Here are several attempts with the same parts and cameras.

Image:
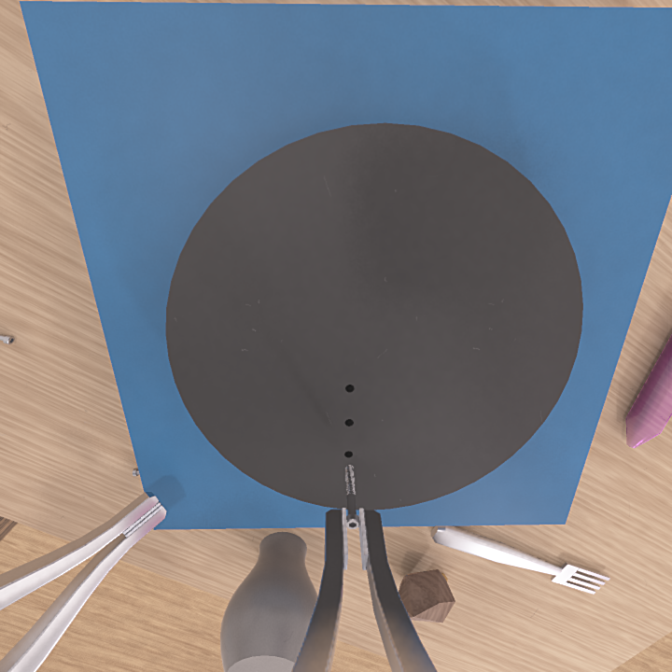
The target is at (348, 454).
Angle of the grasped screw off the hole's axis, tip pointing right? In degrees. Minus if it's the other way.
0.6

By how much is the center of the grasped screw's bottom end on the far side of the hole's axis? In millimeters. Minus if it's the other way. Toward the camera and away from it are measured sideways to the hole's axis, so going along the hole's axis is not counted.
-0.1

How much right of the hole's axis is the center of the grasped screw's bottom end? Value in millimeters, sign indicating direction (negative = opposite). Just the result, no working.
-0.1

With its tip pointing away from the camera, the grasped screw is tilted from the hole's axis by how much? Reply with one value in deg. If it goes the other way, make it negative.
-2.8
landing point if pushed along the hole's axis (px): (348, 454)
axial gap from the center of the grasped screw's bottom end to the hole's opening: 7.5 mm

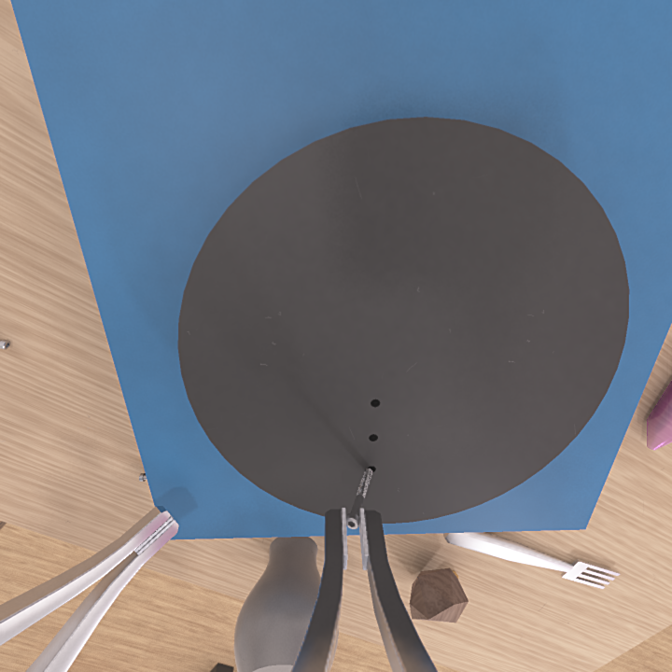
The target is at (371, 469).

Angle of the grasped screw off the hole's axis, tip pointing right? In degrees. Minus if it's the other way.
18.7

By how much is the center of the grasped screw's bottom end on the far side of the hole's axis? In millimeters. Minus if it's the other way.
0.2

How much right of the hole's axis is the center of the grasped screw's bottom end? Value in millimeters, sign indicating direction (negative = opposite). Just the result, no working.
-1.2

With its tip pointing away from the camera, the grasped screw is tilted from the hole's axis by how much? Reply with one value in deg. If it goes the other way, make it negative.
5.4
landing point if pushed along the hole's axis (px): (368, 470)
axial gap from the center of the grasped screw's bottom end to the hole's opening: 0.6 mm

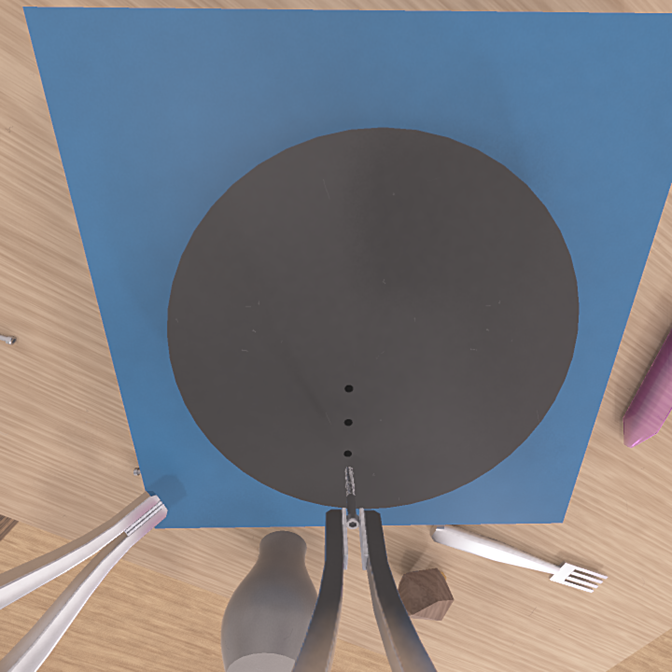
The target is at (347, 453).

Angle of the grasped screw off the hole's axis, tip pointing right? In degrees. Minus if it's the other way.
0.0

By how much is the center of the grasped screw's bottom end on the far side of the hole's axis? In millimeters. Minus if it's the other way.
0.0

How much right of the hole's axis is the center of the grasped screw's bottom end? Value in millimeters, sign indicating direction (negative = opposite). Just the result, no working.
0.0

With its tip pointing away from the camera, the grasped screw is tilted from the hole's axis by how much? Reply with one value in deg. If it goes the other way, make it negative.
0.0
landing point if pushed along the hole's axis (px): (347, 453)
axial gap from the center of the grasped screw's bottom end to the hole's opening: 8.9 mm

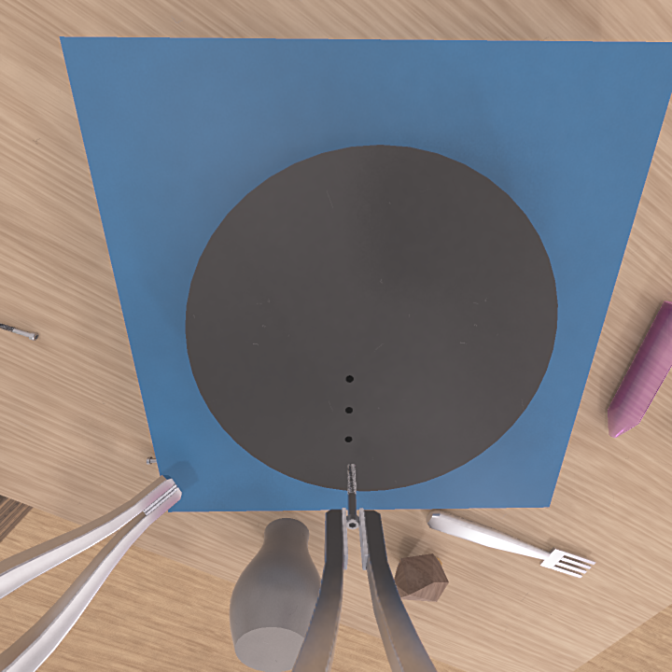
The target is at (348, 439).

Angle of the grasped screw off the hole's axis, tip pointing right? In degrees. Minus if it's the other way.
2.6

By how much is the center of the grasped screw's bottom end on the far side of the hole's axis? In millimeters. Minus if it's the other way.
-4.7

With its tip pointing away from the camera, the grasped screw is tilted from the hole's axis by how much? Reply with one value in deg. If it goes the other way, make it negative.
-4.4
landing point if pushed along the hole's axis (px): (348, 430)
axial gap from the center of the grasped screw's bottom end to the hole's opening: 22.0 mm

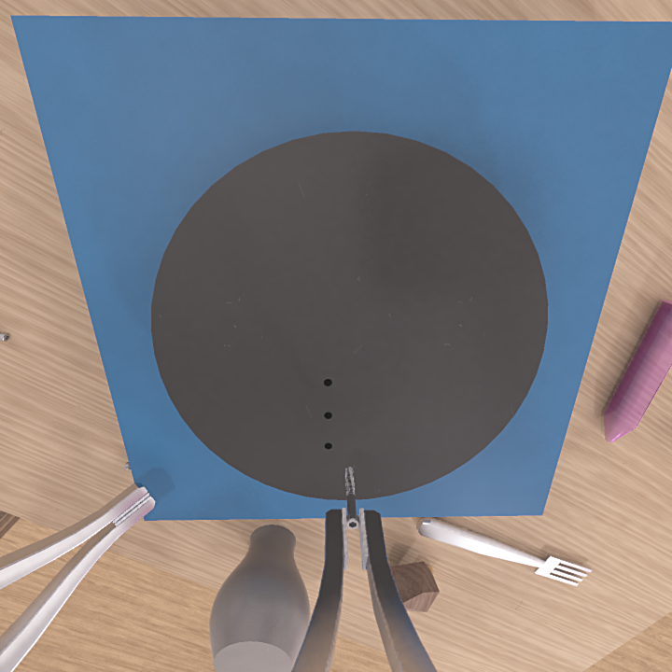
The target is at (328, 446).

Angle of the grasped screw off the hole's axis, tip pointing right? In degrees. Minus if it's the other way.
0.1

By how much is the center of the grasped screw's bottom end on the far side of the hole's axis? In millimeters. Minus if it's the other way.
-0.2

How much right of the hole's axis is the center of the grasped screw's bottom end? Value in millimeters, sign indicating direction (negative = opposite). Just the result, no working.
7.8

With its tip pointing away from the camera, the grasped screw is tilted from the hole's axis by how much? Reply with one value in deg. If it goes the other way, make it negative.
-0.4
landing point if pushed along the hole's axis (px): (347, 445)
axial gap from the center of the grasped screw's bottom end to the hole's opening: 14.0 mm

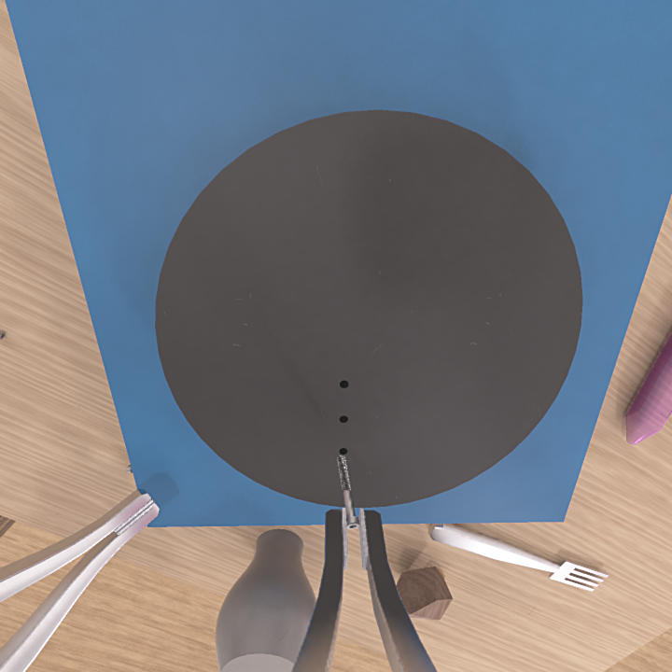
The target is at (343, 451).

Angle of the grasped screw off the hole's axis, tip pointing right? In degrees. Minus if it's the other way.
-6.6

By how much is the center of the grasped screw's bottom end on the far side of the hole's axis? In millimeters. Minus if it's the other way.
-3.3

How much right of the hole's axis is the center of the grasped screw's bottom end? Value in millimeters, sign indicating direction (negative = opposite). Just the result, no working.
-1.0

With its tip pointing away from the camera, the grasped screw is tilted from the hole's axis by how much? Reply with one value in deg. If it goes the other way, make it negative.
-19.2
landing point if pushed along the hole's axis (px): (340, 444)
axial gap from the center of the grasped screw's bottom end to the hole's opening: 7.2 mm

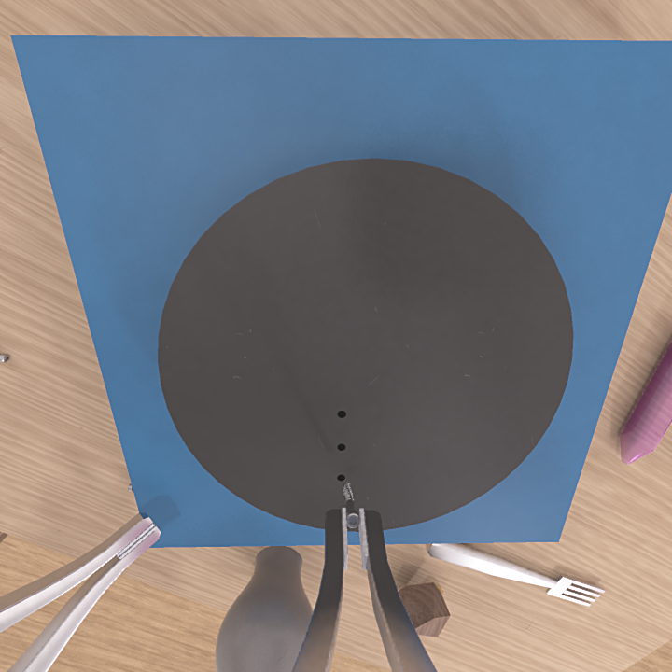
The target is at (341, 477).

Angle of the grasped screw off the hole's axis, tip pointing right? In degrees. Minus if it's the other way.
-2.9

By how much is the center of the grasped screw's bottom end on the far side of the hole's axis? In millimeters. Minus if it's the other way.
-1.2

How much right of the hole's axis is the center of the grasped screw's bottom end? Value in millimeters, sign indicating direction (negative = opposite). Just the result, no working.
2.0

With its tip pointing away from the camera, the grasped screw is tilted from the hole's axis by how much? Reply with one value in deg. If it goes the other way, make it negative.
19.4
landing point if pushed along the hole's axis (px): (346, 475)
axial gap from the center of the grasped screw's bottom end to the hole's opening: 5.7 mm

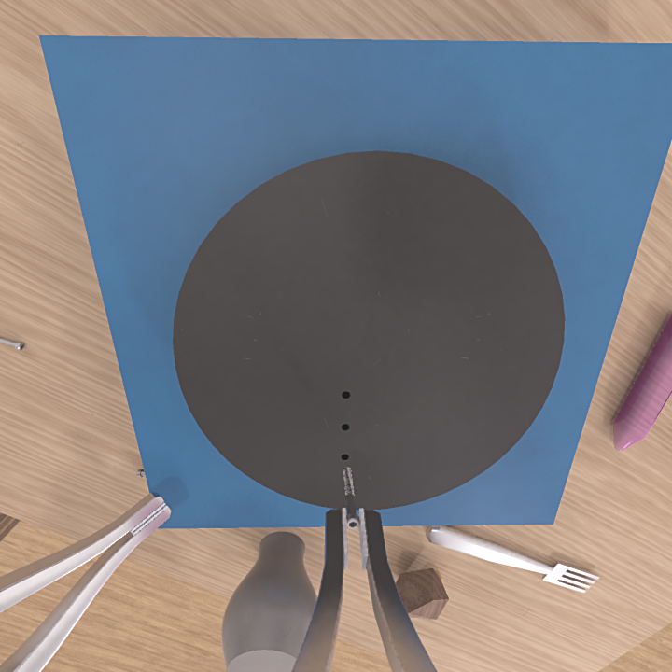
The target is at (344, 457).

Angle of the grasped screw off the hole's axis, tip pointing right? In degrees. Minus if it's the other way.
-1.6

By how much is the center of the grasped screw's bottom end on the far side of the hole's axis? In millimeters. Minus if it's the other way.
-5.4

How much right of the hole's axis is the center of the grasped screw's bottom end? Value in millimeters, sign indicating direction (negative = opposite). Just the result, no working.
0.6

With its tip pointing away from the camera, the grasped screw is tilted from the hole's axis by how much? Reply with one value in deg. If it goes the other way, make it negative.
-0.2
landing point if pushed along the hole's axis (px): (345, 446)
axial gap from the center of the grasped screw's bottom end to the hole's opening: 13.4 mm
